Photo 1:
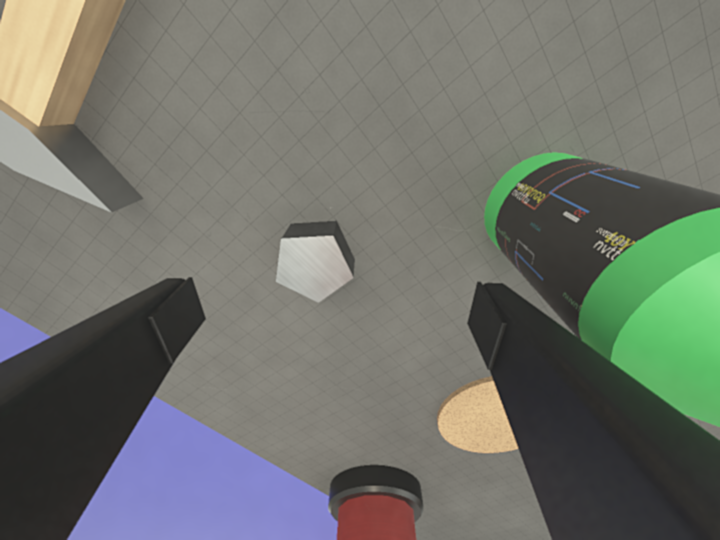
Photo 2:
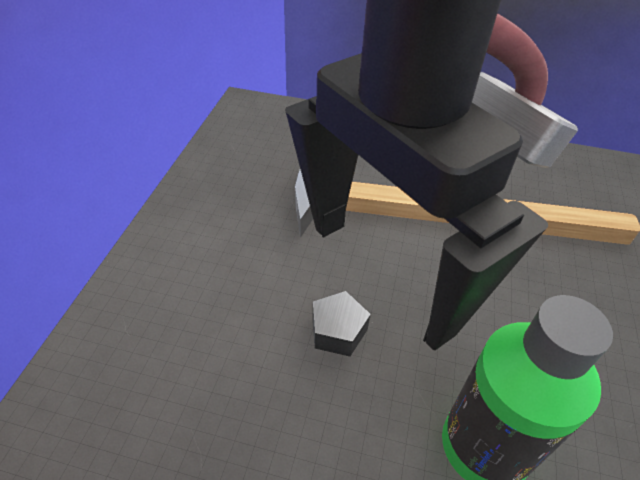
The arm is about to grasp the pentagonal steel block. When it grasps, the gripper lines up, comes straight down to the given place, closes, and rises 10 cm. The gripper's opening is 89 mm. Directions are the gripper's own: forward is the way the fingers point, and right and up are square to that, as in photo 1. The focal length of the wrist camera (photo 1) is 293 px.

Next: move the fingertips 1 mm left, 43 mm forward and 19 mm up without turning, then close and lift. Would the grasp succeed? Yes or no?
No
